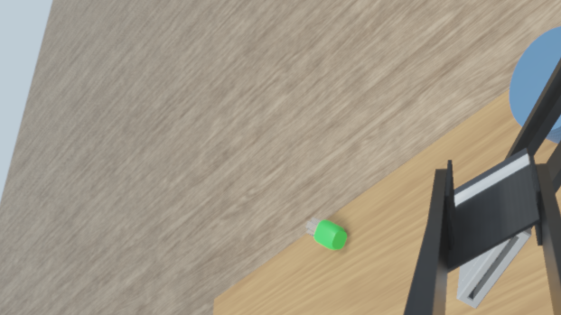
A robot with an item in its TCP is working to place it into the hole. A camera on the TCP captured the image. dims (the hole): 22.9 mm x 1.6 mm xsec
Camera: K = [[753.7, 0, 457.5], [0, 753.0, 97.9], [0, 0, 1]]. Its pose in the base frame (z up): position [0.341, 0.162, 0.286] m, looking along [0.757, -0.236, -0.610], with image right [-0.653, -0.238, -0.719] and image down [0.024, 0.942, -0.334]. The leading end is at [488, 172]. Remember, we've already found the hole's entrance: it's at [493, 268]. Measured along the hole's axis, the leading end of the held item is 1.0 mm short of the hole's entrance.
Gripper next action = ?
Swing the item's back end 2 degrees left and 4 degrees farther from the camera, pivoting on its leading end. Roll it 26 degrees counterclockwise, as seen from its back end. Shift the item 2 mm right and 29 mm farther from the camera. Then slide it straight in.
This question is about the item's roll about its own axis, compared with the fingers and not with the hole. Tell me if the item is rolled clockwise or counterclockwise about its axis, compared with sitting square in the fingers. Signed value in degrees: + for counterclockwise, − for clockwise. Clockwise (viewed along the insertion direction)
+29
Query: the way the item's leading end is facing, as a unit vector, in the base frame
[0.70, -0.52, -0.49]
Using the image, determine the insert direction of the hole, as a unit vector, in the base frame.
[0.65, -0.59, -0.49]
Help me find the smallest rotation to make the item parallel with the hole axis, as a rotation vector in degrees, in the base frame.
[-2, 1, -4]
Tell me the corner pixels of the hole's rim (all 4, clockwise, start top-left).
[514, 235], [519, 238], [473, 300], [468, 297]
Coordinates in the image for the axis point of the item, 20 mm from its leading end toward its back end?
[489, 208]
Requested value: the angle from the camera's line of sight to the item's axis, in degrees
24
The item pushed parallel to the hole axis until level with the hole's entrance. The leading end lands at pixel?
[488, 170]
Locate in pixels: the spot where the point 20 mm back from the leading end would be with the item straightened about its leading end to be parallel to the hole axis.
[485, 214]
